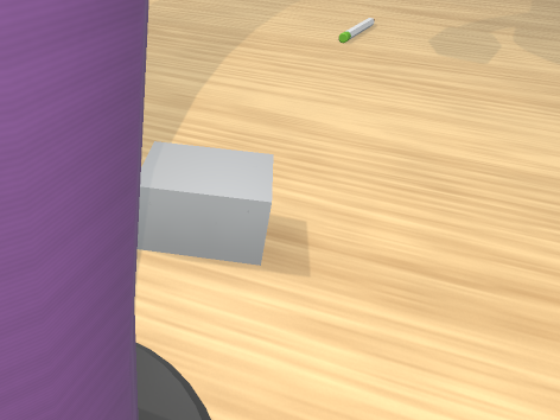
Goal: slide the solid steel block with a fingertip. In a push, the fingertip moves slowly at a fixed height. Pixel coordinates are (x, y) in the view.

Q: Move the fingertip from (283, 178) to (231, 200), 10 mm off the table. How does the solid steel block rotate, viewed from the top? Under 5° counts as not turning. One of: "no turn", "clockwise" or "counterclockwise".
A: clockwise
